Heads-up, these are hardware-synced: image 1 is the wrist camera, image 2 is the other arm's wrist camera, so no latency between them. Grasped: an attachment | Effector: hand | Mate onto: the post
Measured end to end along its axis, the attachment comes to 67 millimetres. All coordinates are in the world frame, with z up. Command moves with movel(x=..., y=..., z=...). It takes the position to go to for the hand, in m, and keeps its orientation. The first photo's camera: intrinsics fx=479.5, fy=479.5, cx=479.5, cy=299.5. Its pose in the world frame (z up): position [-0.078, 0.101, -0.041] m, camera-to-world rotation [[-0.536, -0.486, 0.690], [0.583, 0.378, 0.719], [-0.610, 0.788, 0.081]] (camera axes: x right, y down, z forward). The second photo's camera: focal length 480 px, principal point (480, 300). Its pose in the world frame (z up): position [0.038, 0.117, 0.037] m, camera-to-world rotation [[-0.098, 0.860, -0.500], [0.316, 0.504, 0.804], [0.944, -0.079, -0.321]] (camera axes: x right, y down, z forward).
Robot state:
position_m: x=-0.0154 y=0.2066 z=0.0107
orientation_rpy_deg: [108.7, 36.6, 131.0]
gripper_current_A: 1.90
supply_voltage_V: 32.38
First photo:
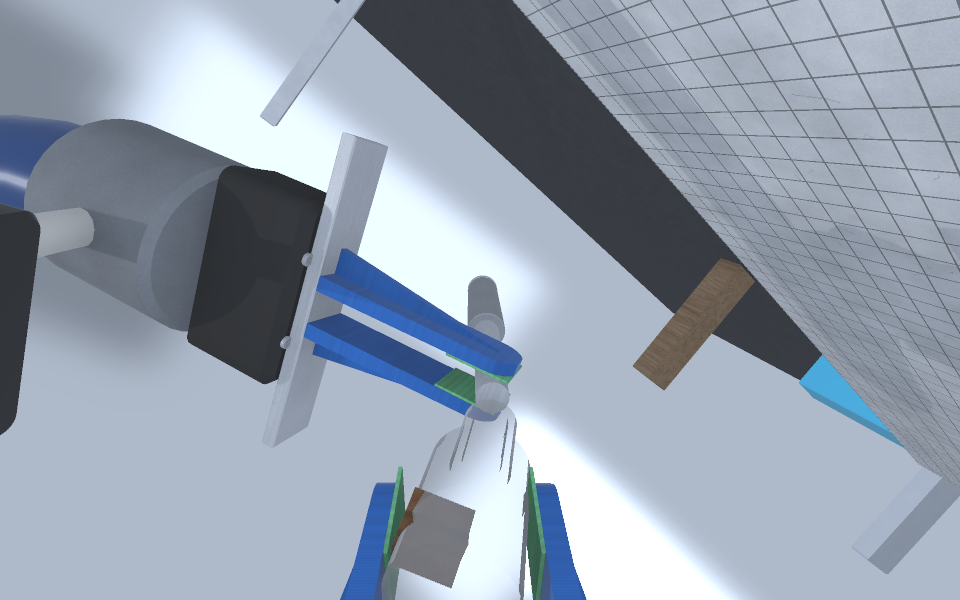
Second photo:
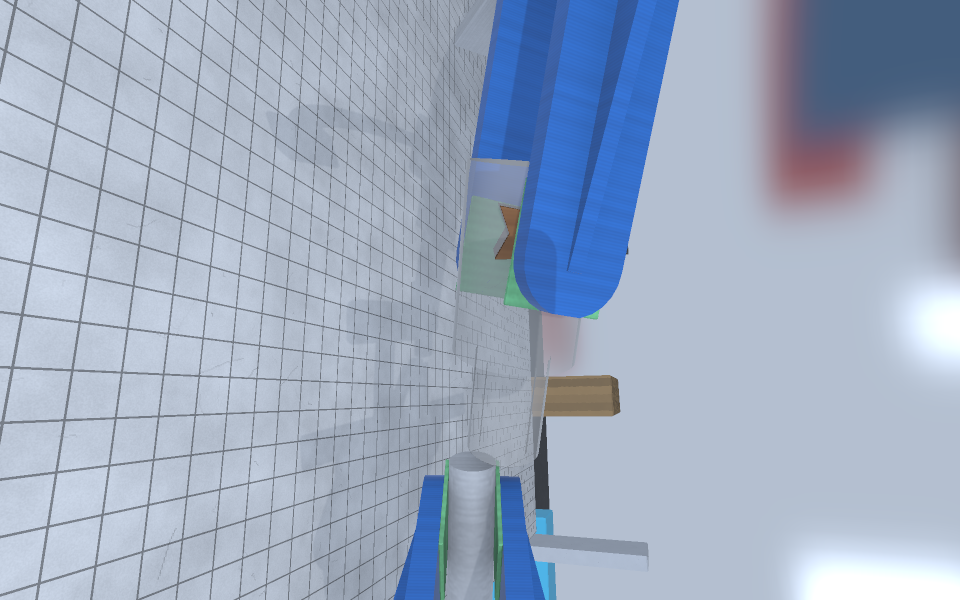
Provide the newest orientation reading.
[108.7, 36.6, 131.0]
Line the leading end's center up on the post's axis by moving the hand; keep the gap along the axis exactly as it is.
movel(x=-0.0137, y=0.2028, z=0.0043)
